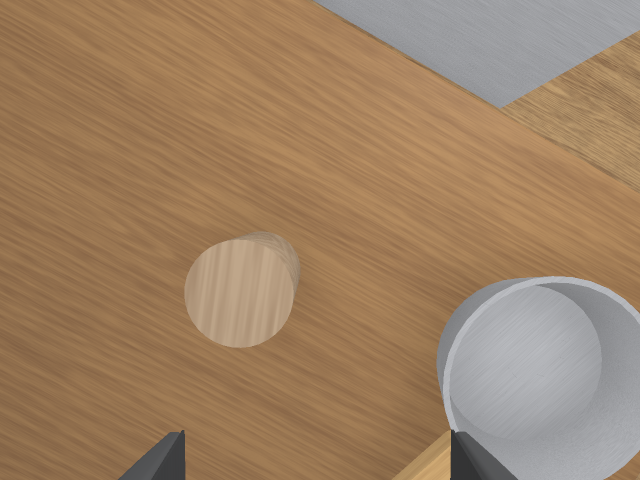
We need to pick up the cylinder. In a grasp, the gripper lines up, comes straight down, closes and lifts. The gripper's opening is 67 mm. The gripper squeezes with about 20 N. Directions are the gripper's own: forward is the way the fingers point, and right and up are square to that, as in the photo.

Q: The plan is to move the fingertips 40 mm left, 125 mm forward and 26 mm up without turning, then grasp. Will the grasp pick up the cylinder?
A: Yes

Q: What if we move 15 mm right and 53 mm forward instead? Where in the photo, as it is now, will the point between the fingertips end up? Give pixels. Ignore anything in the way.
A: (359, 385)

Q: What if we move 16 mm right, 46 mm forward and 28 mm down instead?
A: (363, 470)

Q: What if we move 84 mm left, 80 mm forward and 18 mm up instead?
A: (119, 318)

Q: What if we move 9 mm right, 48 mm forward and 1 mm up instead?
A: (343, 386)

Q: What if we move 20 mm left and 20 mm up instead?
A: (236, 384)

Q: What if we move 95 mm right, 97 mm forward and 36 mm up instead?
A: (525, 272)
